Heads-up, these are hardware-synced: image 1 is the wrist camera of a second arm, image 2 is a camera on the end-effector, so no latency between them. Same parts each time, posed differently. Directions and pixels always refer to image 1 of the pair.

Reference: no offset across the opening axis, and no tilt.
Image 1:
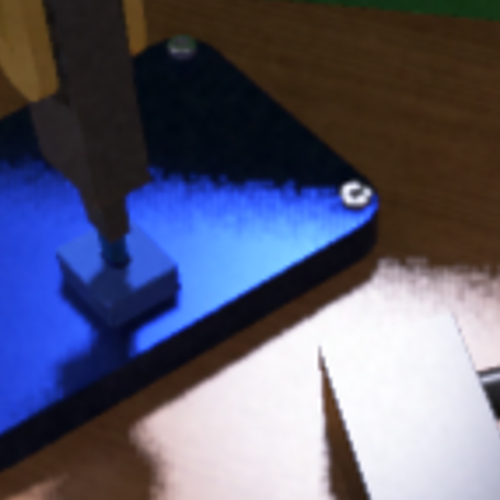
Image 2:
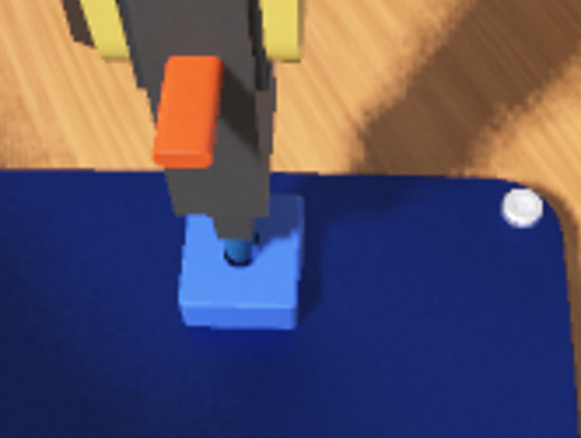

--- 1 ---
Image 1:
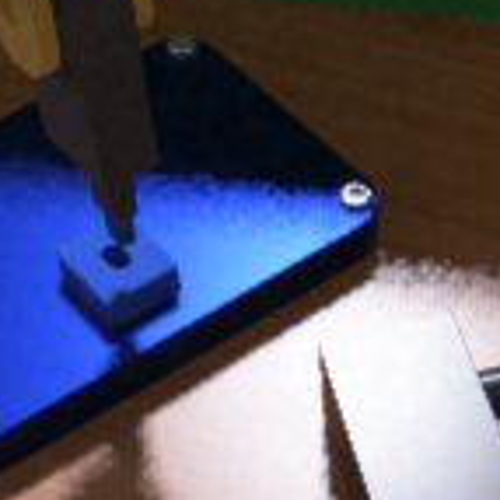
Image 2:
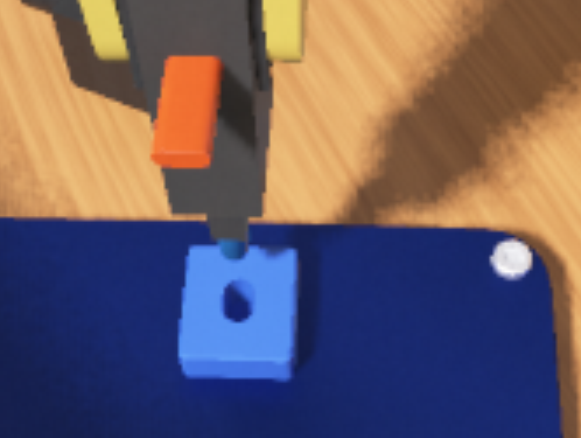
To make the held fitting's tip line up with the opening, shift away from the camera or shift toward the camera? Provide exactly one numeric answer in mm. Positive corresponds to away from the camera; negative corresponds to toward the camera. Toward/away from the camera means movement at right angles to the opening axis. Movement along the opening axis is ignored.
3.4

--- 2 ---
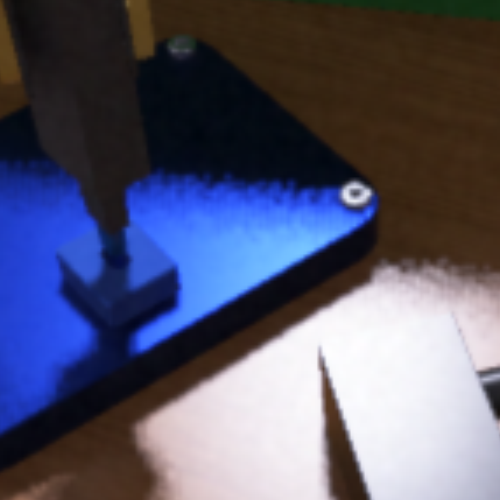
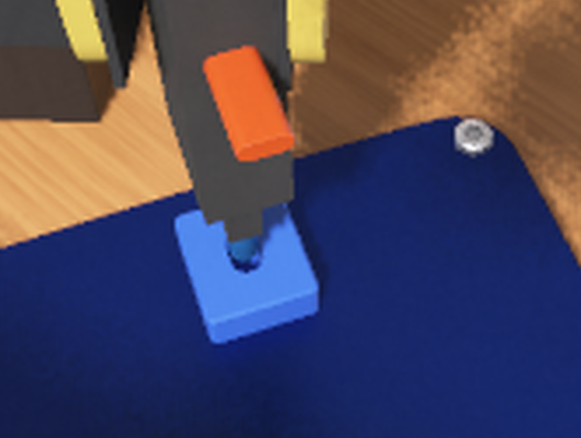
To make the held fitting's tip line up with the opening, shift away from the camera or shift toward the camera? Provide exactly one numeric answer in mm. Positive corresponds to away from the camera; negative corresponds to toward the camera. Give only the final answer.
-0.2

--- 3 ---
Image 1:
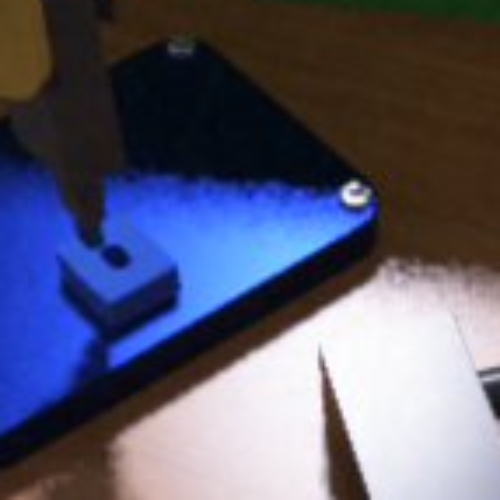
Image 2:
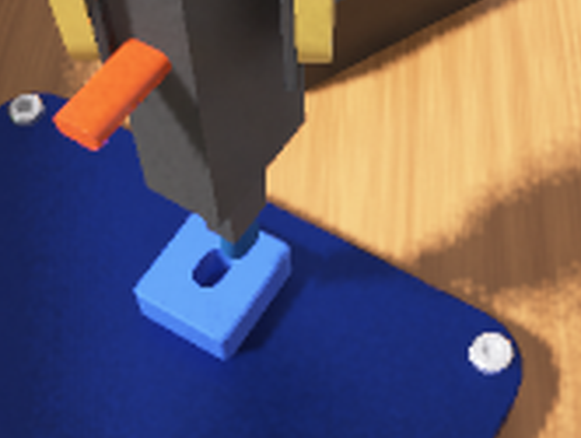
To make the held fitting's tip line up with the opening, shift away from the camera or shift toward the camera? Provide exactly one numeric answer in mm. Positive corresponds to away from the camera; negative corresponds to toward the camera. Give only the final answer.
3.0
